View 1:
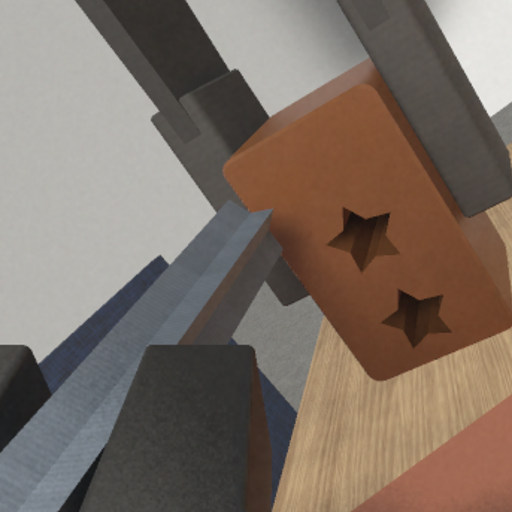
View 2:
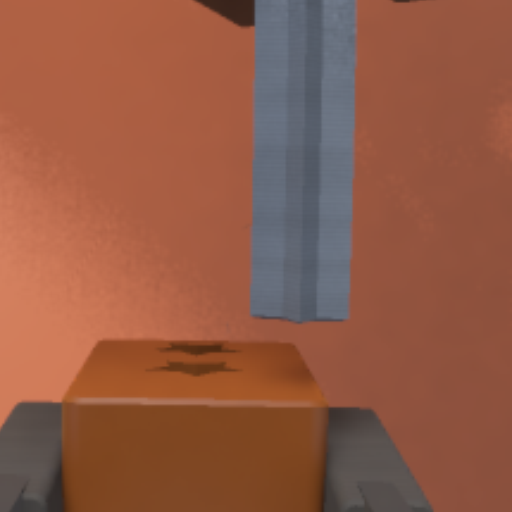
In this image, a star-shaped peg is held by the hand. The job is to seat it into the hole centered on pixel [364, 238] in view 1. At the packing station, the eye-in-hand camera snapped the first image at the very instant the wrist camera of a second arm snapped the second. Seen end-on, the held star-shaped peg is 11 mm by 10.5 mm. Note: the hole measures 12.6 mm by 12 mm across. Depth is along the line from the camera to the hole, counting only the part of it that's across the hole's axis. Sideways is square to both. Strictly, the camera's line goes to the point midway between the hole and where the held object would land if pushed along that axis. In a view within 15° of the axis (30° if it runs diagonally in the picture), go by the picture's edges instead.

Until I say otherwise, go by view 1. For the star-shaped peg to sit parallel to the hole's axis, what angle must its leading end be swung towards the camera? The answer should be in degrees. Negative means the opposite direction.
0.7
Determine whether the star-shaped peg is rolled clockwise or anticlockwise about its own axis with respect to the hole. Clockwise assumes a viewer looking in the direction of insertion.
Clockwise
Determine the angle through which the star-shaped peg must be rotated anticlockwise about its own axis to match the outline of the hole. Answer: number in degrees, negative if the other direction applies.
4.4
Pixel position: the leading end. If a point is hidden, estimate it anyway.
(249,230)
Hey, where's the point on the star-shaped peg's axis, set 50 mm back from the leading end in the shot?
(47,505)
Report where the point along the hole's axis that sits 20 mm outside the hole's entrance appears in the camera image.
(342,307)
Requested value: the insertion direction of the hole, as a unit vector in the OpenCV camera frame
[0.11, -0.39, 0.91]
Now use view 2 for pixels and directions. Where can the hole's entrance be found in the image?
(196,368)
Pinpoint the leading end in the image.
(299,317)
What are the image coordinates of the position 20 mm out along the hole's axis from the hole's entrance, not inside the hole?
(198,206)
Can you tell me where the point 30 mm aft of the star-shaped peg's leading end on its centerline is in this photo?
(304,52)
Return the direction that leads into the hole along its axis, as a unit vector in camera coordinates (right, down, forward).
[-0.01, 0.96, 0.27]
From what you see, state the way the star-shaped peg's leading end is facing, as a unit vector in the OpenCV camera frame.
[-0.01, 0.96, 0.29]
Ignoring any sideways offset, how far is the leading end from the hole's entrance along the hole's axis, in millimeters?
8 mm
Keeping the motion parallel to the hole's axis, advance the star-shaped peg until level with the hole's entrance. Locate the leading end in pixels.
(296,386)
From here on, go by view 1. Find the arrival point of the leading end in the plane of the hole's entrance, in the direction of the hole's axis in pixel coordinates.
(264,208)
